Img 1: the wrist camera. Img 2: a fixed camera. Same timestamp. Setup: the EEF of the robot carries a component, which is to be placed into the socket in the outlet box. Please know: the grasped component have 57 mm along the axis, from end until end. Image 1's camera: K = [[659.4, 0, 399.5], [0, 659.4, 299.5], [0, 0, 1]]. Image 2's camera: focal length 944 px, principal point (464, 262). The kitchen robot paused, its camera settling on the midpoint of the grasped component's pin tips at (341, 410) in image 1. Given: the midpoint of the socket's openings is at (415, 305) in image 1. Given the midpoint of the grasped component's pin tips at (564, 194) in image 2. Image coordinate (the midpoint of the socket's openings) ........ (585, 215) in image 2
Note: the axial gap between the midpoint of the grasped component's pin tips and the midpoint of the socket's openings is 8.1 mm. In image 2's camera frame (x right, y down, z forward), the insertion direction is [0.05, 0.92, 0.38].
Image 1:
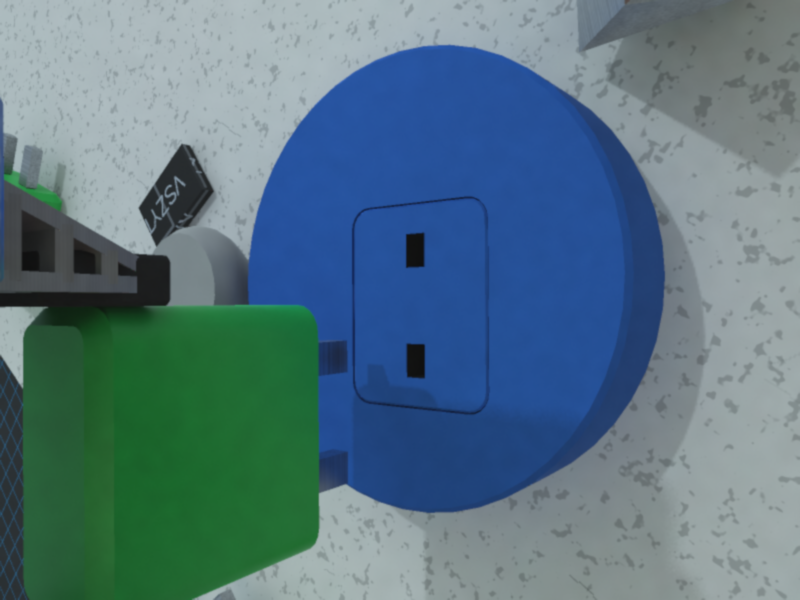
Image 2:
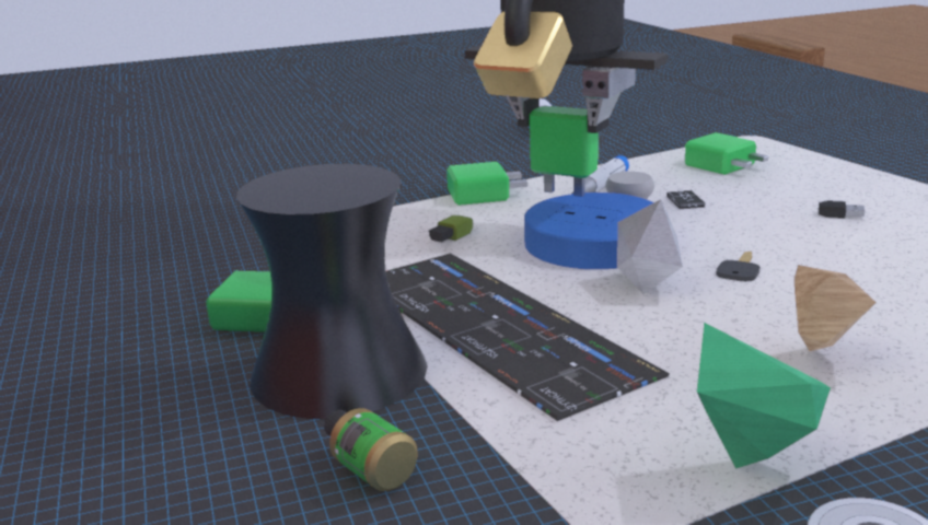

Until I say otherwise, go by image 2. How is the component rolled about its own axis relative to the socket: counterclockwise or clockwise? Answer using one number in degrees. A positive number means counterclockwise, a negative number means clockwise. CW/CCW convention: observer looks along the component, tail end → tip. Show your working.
Across its tip, its midline runs from (545, 191) to (583, 196)
Matched to the socket, that would run from (545, 191) to (583, 196)
So it's rolled about 0°
So: 0

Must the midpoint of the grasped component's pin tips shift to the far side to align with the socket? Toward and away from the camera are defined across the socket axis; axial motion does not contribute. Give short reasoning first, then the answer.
Image 2: tip at (564, 194), socket at (585, 215)
Image 1: tip at (341, 410), socket at (415, 305)
Let g be the gap along the axis, d the offset away from image 2's camera, and s the offset to the right in image 2
s ≈ -14.0 mm
In image 2 it looks 14.3 mm out along the axis: 0.94 g + 0.33 d = 14.3
In image 1 it looks 15.0 mm out along the axis: 0.58 g + 0.75 d + 0.33 s = 15.0
Solving: g = 8.3 mm, d = 19.8 mm
So: No

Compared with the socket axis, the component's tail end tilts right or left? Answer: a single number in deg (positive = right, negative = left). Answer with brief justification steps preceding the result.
Tip at (564, 194)
50 mm back along its center line: (563, 120)
If it were straight, that would be at (563, 120)
The difference has a component of 0.0 px right
At about 1.55 px/mm, that's 0.0 / 1.55 = 0.0 mm
Its tail end leans asin(0.0 / 50) = 0° that way
So: 0

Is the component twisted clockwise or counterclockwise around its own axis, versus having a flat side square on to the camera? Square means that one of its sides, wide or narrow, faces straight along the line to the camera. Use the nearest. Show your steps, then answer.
Across its tip, its midline runs from (545, 191) to (583, 196)
Square to the camera, that would run from (542, 194) to (585, 193)
So it's rolled about 25° clockwise
So: Clockwise
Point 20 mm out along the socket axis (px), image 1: (349, 306)
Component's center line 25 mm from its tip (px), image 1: (243, 430)
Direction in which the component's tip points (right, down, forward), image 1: [0.60, 0.00, 0.80]
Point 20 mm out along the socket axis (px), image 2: (585, 185)
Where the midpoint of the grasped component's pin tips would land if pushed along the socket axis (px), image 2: (564, 205)
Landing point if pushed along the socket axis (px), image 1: (367, 405)
